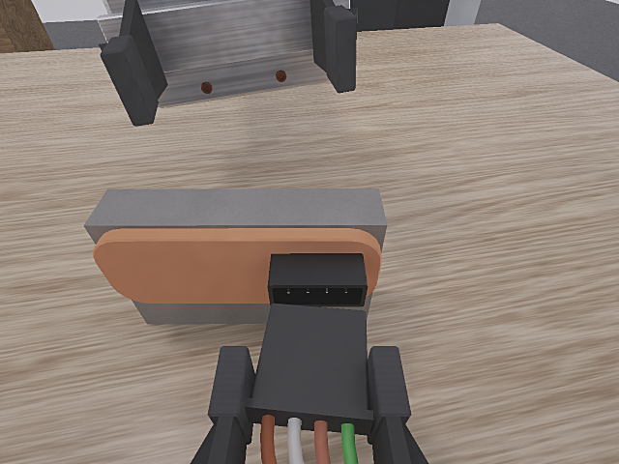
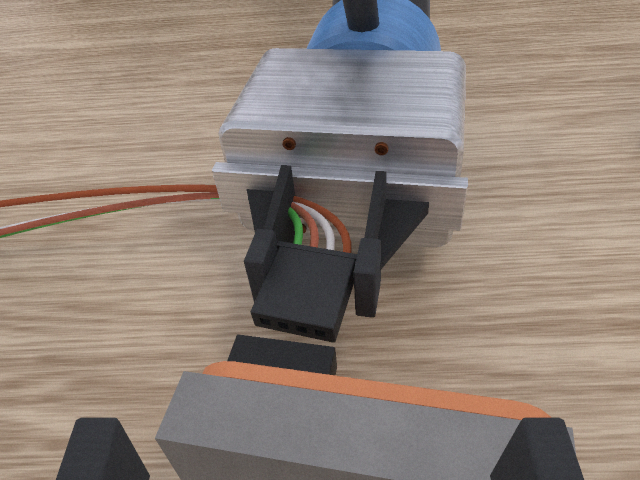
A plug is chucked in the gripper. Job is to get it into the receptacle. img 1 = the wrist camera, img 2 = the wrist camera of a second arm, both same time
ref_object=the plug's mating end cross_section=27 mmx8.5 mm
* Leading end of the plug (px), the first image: (317, 315)
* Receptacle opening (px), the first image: (317, 296)
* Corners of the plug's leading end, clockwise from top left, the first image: (270, 302), (366, 310), (363, 327), (272, 320)
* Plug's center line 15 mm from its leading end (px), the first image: (313, 363)
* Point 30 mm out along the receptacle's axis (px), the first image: (319, 397)
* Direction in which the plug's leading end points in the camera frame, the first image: [0.10, -0.65, 0.75]
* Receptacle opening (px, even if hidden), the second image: (287, 351)
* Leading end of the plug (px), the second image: (292, 327)
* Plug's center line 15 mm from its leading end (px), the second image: (307, 288)
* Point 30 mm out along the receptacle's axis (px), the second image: (308, 277)
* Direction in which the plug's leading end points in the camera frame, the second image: [-0.29, 0.74, -0.61]
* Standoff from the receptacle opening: 7.7 mm
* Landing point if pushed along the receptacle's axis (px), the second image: (286, 348)
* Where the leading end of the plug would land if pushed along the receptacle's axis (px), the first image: (317, 293)

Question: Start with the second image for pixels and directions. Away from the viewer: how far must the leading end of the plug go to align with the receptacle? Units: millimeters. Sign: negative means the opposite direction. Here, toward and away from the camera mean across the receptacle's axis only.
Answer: 1.7

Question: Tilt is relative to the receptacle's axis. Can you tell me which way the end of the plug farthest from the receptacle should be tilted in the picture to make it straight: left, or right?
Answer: Left

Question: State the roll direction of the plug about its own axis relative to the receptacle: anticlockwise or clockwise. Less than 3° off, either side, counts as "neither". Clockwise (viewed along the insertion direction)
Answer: neither

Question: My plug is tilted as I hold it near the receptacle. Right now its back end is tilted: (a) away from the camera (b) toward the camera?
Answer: b

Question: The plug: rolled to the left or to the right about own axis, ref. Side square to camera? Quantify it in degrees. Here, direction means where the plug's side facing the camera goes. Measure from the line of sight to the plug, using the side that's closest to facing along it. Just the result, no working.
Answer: Left, 18°

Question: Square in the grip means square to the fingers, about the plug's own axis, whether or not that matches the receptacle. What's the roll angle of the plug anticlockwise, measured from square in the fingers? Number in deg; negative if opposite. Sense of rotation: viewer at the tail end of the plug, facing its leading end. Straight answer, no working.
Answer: 0

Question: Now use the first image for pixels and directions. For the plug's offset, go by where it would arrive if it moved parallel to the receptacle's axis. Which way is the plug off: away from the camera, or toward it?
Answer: toward

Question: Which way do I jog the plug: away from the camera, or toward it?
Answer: away
